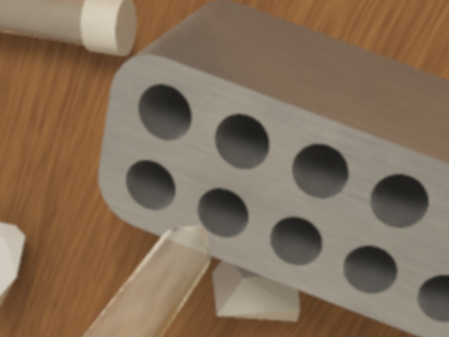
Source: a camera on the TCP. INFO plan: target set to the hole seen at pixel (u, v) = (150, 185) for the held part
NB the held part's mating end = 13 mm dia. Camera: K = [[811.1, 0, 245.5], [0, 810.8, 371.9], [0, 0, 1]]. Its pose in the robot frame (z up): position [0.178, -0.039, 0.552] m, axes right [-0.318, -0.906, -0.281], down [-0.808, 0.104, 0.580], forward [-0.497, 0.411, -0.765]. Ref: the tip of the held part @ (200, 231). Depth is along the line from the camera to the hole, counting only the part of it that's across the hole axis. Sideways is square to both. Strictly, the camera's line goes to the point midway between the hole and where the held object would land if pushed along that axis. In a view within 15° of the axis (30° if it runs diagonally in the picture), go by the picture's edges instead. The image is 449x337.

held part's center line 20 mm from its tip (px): (172, 269)
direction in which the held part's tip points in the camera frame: [0.28, -0.58, 0.77]
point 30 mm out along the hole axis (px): (101, 239)
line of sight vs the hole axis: 33°
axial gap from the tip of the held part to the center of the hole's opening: 5.8 mm
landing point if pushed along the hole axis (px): (207, 220)

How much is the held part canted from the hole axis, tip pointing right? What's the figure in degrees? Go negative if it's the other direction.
0

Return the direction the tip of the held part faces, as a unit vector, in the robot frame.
[0.00, 0.01, -1.00]

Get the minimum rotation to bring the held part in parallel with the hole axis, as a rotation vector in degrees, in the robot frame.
[0, 0, 0]

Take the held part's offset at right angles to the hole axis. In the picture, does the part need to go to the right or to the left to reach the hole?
It needs to go to the left.

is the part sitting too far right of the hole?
yes

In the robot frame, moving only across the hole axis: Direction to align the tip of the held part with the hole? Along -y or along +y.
+y

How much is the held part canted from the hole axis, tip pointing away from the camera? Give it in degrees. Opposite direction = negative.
0

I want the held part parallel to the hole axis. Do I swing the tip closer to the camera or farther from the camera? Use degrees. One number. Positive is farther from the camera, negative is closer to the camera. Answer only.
0
